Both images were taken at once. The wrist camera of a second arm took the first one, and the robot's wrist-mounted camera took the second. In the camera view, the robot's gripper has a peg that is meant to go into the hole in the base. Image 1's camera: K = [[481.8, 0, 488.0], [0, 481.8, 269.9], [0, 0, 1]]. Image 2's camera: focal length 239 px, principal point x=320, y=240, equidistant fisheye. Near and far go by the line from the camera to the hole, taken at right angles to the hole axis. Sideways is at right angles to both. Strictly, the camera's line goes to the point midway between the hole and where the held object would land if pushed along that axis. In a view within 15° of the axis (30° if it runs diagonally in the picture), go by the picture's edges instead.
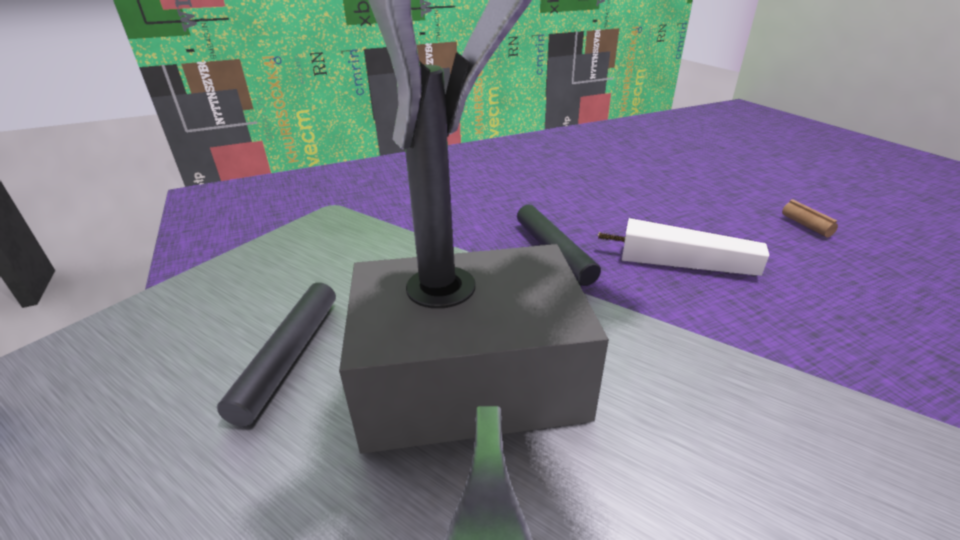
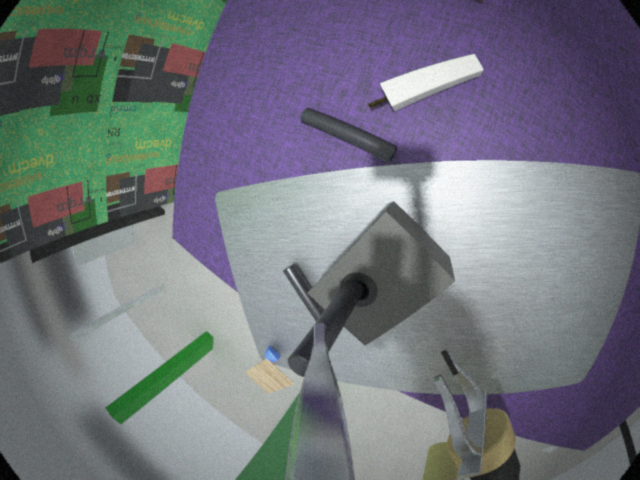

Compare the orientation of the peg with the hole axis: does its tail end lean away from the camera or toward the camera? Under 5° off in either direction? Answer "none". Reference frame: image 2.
none

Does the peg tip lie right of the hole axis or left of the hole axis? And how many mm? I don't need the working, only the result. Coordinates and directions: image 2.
Left, 5 mm
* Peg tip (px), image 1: x=437, y=278
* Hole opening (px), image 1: x=440, y=283
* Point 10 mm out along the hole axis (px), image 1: x=439, y=267
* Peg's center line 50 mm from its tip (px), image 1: x=429, y=187
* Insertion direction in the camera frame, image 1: [0.01, 0.83, 0.55]
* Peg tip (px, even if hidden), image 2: x=353, y=288
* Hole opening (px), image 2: x=358, y=290
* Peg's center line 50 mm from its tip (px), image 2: x=333, y=320
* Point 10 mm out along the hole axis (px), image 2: x=354, y=296
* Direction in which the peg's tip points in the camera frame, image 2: [0.41, -0.30, 0.86]
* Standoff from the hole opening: 0 mm
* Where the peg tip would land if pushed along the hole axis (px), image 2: x=353, y=288
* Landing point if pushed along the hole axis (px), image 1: x=437, y=278
